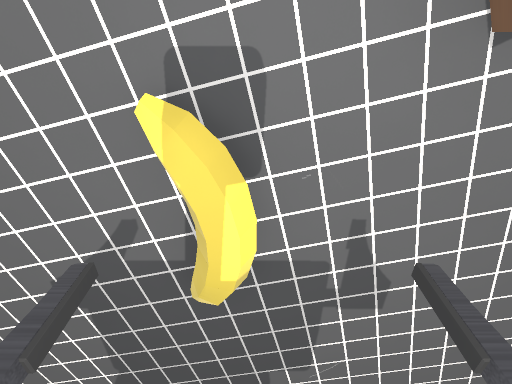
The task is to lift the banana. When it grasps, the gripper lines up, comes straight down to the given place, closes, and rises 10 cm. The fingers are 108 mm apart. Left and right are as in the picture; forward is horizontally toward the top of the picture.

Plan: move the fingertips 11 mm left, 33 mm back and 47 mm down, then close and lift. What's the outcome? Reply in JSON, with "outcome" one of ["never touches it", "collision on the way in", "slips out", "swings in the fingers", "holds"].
{"outcome": "holds"}

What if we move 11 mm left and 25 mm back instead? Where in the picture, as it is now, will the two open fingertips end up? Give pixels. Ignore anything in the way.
[85, 315] and [366, 315]

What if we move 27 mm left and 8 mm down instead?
[34, 252] and [328, 252]

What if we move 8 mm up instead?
[85, 286] and [424, 287]

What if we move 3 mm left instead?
[88, 268] and [404, 268]

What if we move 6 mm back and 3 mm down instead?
[105, 272] and [404, 272]

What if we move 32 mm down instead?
[132, 215] and [377, 216]
